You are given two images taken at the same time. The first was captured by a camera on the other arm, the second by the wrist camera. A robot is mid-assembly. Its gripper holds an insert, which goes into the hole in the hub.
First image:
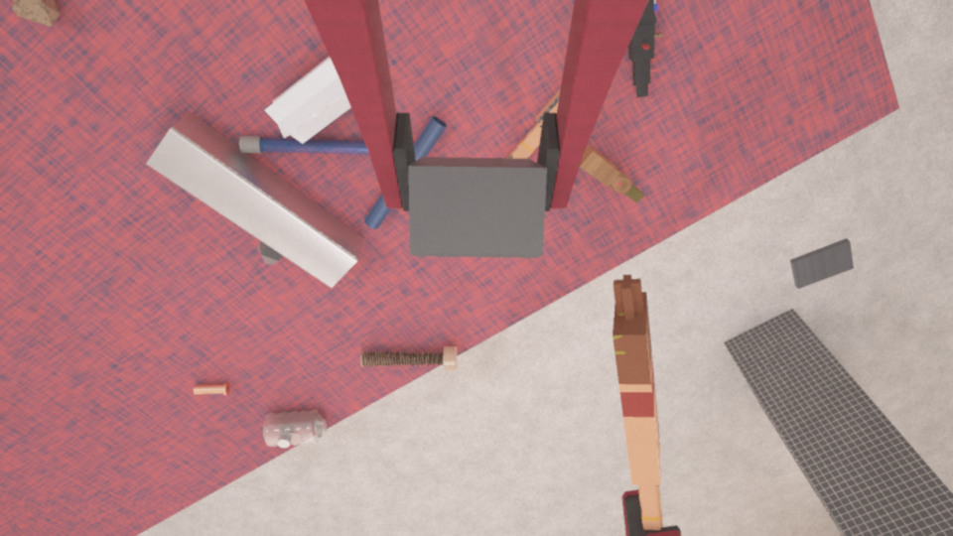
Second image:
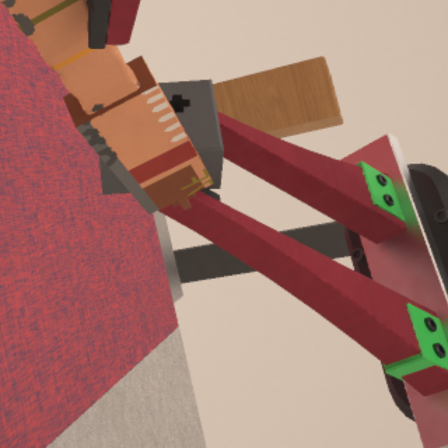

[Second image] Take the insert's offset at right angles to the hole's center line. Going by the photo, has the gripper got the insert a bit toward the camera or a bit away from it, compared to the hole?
A bit toward the camera, 34.0 mm.
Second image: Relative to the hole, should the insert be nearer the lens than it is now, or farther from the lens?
Farther
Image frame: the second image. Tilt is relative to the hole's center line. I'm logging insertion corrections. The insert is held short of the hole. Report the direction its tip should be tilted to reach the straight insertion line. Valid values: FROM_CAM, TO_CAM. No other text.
TO_CAM
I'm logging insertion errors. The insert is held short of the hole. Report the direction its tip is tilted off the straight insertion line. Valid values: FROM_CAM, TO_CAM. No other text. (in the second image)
FROM_CAM
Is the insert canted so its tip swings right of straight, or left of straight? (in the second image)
Right
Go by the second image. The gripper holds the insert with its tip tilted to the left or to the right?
The tip is tilted to the right.
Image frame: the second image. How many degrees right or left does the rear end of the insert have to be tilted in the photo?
14° right.
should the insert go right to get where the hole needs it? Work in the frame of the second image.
no
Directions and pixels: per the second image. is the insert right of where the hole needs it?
yes
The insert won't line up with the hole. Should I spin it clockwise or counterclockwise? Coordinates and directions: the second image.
Spin it 17° clockwise.
